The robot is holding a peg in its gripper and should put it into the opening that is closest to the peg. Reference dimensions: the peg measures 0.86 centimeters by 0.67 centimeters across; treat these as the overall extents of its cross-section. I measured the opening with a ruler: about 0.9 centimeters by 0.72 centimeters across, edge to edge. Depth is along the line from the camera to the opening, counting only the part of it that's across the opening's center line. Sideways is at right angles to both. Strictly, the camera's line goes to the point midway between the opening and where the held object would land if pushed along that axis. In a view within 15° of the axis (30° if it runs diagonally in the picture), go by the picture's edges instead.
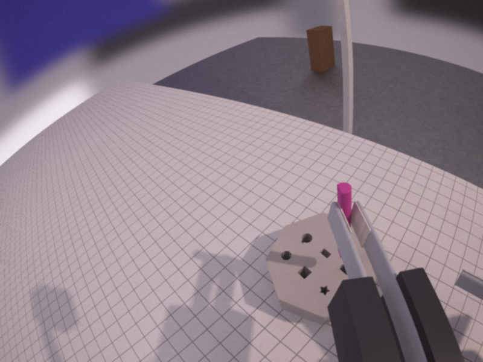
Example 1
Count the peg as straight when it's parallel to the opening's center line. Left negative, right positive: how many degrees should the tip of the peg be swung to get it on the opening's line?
-6°
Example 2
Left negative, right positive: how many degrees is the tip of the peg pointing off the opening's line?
6°
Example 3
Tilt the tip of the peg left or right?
Left
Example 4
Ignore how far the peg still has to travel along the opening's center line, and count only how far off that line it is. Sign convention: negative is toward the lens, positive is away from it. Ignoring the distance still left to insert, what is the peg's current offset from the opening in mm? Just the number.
3
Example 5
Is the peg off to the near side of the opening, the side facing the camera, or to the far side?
far
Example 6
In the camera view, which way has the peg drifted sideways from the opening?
To the left
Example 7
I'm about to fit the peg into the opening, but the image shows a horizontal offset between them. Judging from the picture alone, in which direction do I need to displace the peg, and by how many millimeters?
Right, 5 mm.
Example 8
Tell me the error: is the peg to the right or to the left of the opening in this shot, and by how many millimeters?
To the left, 5 millimeters
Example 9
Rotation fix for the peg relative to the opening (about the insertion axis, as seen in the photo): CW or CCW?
CCW
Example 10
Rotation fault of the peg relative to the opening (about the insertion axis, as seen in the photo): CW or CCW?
CW
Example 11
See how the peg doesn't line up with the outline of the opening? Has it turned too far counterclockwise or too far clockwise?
clockwise
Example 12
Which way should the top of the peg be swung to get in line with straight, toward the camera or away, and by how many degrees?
Toward the camera, 4°
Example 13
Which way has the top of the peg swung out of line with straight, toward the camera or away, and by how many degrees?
Away from the camera, 4°
